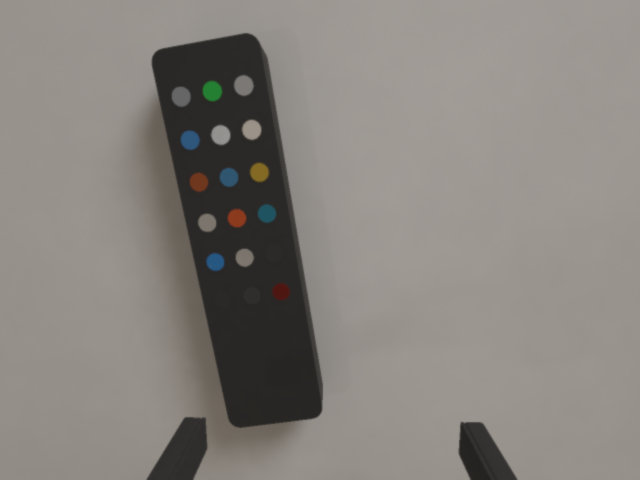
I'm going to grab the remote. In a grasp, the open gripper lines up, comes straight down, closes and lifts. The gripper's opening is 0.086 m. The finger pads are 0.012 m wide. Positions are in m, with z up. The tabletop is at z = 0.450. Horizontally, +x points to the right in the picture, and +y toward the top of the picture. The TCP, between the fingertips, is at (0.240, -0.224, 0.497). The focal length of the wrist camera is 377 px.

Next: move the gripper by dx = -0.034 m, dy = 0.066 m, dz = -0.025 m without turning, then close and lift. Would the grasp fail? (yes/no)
yes

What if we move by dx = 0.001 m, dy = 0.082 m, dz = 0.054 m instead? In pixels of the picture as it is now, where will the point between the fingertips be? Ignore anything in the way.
(338, 209)

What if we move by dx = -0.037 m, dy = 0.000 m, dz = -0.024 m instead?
(240, 393)

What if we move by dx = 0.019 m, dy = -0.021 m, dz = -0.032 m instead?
(376, 430)

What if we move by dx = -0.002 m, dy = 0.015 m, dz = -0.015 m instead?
(326, 371)

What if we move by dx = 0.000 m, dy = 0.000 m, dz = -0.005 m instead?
(331, 426)

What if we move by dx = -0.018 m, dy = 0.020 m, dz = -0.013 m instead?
(284, 360)

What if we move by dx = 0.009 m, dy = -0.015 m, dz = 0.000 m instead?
(357, 473)

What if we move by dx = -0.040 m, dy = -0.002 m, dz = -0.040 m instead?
(243, 377)
